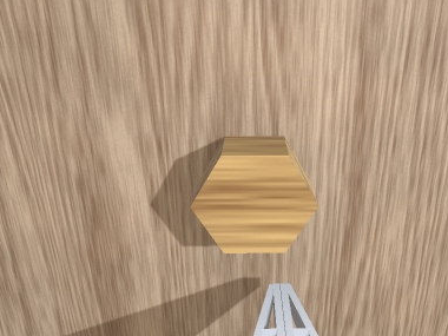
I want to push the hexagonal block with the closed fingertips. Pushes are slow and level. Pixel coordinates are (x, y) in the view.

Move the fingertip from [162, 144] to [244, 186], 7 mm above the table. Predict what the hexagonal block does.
It slides along with almost no turn.
